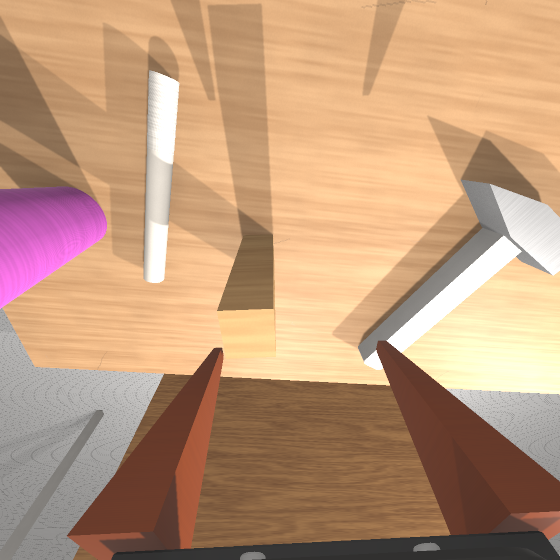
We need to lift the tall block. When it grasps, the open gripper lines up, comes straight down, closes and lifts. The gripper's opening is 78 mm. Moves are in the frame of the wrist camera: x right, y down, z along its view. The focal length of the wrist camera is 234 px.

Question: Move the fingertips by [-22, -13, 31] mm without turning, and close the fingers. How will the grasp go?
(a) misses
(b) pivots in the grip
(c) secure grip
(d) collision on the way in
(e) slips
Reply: c

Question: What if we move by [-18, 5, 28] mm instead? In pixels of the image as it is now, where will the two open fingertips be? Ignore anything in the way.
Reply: [205, 346] and [330, 340]

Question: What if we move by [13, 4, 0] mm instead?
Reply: [248, 359] and [402, 352]

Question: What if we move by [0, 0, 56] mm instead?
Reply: [240, 328] and [345, 324]

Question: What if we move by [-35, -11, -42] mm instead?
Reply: [83, 357] and [323, 347]
